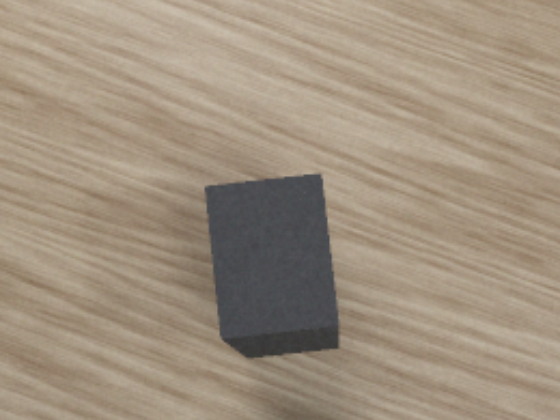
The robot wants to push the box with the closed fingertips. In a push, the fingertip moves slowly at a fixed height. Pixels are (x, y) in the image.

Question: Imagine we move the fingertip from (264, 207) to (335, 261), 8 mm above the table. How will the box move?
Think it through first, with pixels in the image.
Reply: In the image, it goes mostly right.
The center of mass is at (280, 277). Projected to the push's height, it's at (285, 291).
The push's line passes above the center of mass.
Pushing right, above the center of mass, turns it clockwise.
Answer: It slides, and turns clockwise by about 30° (seen from above).
